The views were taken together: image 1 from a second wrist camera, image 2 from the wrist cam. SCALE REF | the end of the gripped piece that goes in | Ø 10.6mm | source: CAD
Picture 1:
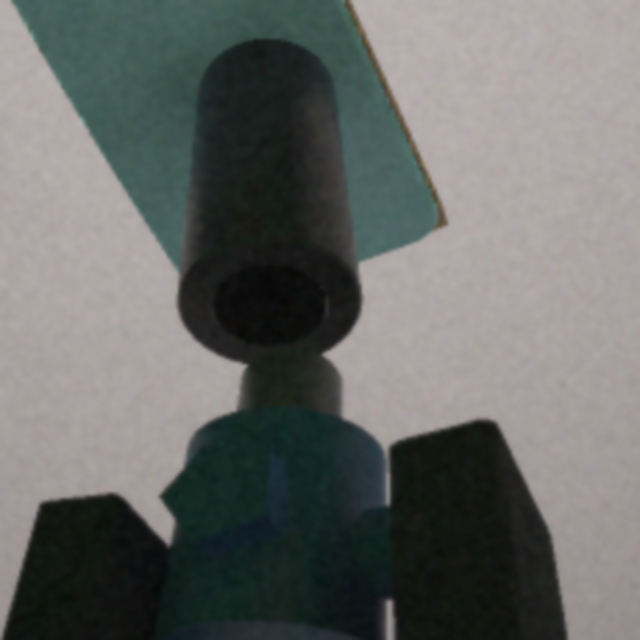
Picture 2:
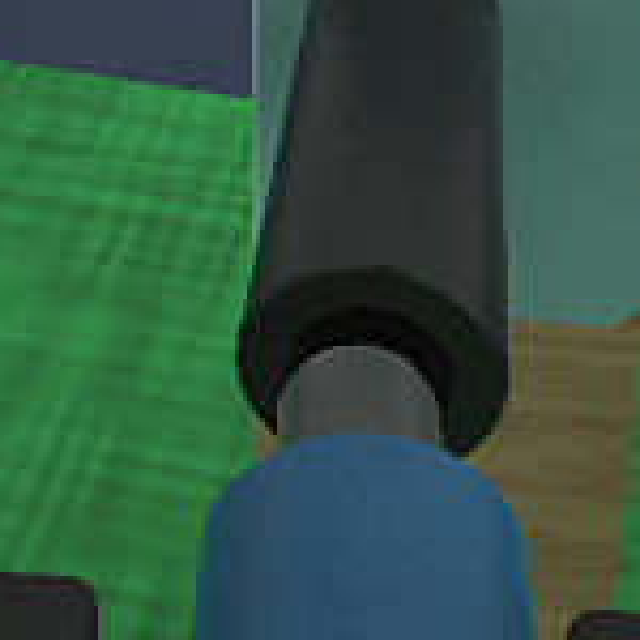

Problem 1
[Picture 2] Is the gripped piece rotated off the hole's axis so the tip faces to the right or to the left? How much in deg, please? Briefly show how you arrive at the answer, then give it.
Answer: Tip at (357, 402)
10 mm back along its center line: (361, 541)
If it were straight, that would be at (342, 544)
The difference has a component of 17.9 px to the right
At about 17.0 px/mm, that's 17.9 / 17.0 = 1.1 mm
Its tail end leans asin(1.1 / 10) = 6° that way, so its tip points to the left
So: Left, 6°

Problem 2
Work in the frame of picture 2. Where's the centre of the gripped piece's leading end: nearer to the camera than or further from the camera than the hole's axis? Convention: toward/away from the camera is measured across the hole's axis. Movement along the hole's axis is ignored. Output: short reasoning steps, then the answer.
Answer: Picture 2: tip at (357, 402), hole at (370, 377)
Picture 1: tip at (292, 375), hole at (270, 307)
Let g be the gap along the axis, d the offset away from picture 2's camera, and s the offset to the right in picture 2
s ≈ -0.7 mm
In picture 2 it looks 1.6 mm out along the axis: 0.73 g + 0.68 d = 1.6
In picture 1 it looks 7.4 mm out along the axis: 0.69 g - 0.68 d + 0.25 s = 7.4
Solving: g = 6.5 mm, d = -4.6 mm
So: Nearer
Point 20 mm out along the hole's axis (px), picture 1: (272, 452)
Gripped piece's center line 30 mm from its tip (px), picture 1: (271, 634)
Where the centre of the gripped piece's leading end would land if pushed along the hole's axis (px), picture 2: (365, 325)
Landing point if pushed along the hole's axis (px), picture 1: (291, 333)
